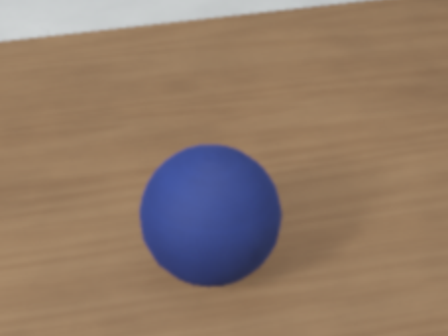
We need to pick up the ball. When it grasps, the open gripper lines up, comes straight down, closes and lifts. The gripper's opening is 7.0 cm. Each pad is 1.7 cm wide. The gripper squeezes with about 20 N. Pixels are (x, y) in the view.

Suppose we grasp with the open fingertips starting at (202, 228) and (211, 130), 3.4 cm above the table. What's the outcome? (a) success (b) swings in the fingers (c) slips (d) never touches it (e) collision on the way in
e
